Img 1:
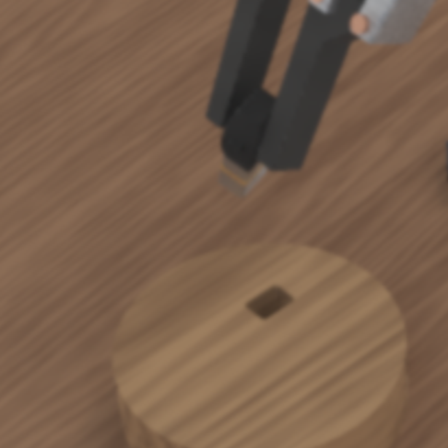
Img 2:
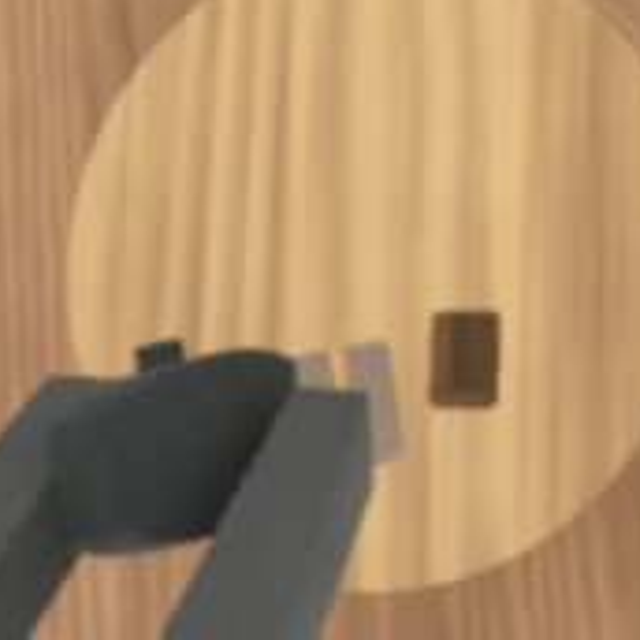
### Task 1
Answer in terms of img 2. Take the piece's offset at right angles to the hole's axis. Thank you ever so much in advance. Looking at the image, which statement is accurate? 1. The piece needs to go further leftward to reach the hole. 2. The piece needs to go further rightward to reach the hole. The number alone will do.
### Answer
1
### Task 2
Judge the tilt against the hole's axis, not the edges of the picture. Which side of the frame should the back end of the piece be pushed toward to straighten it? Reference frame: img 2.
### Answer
Right
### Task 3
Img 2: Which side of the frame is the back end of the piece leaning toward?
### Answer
Left
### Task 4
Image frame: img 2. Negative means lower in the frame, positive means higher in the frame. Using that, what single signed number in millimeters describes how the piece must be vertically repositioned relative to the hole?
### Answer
-3.4 mm
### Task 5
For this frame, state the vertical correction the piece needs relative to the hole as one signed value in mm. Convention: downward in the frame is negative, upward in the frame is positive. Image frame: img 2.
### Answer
-3.4 mm
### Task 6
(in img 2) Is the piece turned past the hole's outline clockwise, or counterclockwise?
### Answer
counterclockwise
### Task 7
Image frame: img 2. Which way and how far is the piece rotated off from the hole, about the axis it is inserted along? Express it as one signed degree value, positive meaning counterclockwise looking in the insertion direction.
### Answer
+14°
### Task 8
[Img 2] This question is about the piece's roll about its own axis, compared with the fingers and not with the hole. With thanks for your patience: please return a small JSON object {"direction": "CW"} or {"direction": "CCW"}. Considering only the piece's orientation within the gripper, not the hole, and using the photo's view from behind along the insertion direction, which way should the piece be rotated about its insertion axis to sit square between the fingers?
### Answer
{"direction": "CW"}
